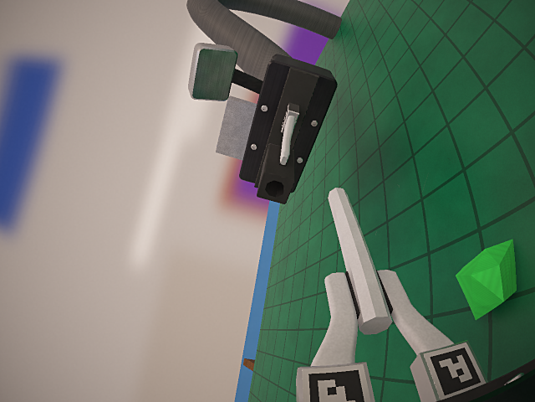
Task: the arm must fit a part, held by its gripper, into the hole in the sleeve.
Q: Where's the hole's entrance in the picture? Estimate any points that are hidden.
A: (275, 188)

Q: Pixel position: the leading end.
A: (337, 196)

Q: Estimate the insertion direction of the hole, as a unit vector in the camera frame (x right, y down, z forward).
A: [0.09, -0.59, 0.80]

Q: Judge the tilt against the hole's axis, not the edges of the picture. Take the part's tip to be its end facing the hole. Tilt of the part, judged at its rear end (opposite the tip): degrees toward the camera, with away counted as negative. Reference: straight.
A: 6.2°

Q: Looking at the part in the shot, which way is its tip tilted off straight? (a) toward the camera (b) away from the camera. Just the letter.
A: b

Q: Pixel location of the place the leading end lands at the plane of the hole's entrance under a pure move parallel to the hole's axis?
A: (336, 190)

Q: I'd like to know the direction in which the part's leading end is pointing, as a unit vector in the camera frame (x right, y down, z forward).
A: [0.06, -0.50, 0.86]

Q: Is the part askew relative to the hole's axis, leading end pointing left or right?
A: Left

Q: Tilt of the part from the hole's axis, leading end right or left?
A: Left

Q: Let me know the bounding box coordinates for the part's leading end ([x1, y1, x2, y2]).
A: [328, 187, 346, 204]

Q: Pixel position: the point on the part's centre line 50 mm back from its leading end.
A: (358, 261)

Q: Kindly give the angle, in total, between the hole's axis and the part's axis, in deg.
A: 6.6°

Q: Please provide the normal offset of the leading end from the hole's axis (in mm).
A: 33.3 mm
